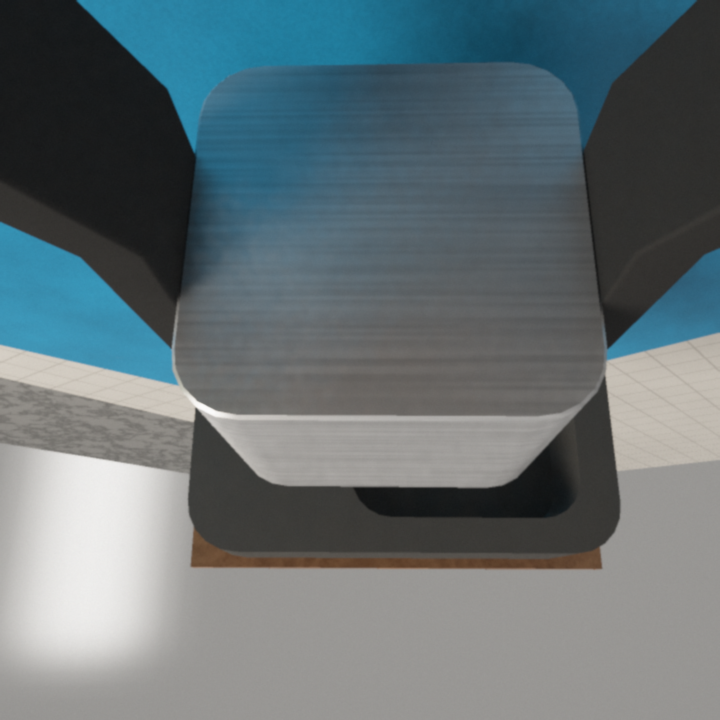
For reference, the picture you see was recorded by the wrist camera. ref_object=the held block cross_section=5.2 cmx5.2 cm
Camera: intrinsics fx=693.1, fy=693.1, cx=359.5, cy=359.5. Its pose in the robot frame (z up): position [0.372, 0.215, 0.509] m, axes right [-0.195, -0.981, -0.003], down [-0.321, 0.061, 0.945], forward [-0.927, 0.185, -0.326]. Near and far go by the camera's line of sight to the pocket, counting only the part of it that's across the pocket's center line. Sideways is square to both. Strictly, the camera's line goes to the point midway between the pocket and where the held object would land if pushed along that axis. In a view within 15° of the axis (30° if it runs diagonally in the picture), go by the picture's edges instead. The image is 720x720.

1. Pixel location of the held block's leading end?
(386, 347)
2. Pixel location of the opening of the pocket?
(463, 404)
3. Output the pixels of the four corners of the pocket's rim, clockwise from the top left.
(352, 300), (562, 304), (584, 518), (351, 516)
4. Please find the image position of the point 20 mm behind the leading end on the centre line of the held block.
(386, 302)
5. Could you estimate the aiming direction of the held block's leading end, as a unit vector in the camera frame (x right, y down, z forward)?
[0.04, 0.35, 0.94]
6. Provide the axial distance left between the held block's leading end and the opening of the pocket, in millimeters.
37.4
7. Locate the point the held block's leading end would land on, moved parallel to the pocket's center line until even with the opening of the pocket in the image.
(374, 401)
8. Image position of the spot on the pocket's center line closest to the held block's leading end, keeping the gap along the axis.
(499, 351)
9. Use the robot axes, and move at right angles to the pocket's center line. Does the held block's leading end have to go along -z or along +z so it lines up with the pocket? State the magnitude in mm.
0.4 mm +z
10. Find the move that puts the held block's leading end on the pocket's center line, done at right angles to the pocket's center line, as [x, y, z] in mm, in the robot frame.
[-4.9, -20.5, 0.4]
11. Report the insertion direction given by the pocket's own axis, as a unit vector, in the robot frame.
[-0.97, 0.23, 0.00]
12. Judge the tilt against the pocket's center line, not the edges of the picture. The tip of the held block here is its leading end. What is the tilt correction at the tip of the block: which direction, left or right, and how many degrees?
Left, 5°
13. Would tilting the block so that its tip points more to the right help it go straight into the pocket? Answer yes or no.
no
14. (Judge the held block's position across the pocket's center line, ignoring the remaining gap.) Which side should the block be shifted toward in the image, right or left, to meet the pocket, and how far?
Right, 19.3 mm
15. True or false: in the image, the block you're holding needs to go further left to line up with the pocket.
False
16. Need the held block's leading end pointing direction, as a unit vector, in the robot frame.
[-0.99, 0.16, 0.02]
